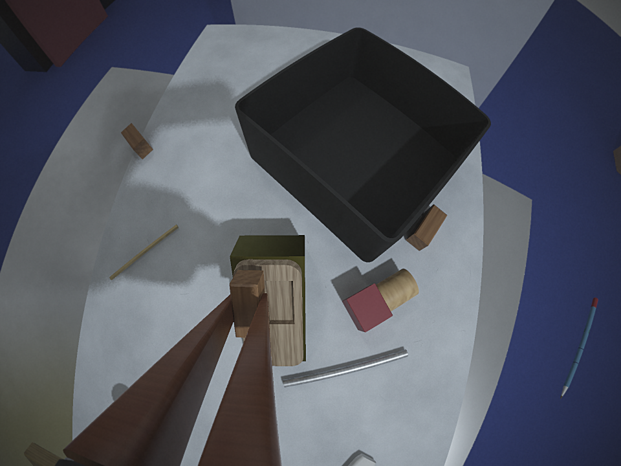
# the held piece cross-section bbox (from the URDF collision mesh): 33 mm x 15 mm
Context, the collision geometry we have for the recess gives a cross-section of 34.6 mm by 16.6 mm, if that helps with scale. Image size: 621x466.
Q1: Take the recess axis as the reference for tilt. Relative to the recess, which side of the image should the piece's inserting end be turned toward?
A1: Left
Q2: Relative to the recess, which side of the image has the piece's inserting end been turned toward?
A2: Right
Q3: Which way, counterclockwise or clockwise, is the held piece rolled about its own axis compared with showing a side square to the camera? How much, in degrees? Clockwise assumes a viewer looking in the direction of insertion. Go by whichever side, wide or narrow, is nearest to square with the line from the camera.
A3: Counterclockwise, 24°
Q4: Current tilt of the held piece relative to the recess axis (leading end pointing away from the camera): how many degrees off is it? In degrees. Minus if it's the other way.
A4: +9
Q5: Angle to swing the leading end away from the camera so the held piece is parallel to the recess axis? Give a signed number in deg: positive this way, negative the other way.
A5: -9
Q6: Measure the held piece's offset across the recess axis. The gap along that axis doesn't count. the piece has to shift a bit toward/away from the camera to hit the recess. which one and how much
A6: away, 8 mm
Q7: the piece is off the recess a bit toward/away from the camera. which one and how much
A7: toward, 8 mm
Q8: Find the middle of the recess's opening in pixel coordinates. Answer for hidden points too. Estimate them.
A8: [280, 303]
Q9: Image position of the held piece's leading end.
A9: [252, 295]
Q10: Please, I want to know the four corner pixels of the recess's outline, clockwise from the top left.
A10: [265, 280], [292, 280], [294, 324], [269, 324]
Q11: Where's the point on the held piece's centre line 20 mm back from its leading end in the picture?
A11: [246, 311]
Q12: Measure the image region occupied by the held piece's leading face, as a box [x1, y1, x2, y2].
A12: [240, 270, 265, 318]
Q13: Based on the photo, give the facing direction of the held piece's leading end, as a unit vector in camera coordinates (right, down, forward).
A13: [0.00, -0.24, 0.97]
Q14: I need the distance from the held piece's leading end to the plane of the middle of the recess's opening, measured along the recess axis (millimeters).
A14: 7 mm
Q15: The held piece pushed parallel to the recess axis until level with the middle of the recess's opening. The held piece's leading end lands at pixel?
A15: [254, 288]
